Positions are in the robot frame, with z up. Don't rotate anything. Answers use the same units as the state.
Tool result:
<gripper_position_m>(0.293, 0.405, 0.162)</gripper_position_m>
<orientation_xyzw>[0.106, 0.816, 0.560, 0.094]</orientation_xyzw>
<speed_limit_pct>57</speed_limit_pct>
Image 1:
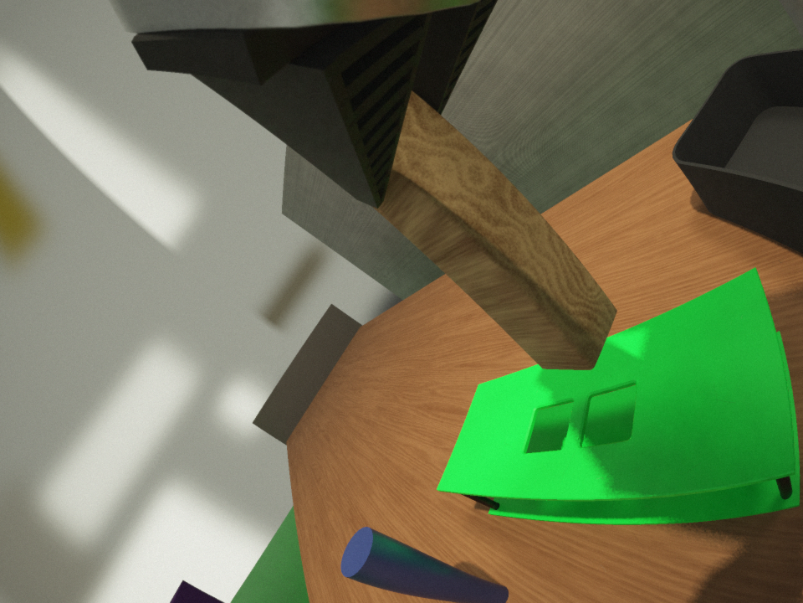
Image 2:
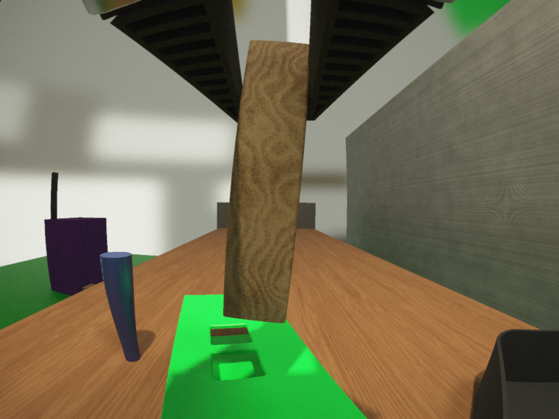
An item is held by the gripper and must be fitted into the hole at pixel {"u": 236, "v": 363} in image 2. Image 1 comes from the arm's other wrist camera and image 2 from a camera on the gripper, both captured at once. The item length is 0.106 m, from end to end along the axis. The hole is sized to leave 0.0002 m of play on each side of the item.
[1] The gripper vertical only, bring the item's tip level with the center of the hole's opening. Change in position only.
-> (0.000, 0.000, -0.036)
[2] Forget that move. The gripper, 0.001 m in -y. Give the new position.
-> (0.293, 0.404, 0.162)
